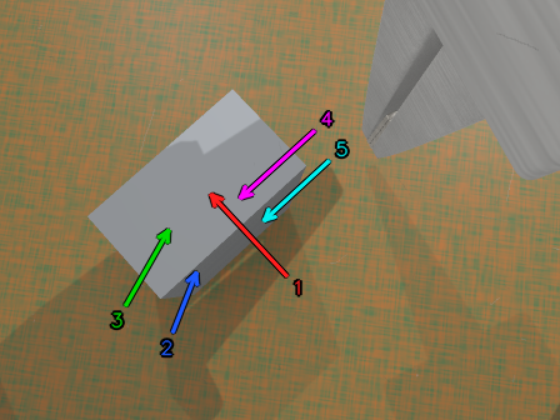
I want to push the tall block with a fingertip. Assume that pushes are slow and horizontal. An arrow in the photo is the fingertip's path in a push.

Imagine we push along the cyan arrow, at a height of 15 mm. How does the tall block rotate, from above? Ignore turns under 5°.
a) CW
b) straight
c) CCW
a
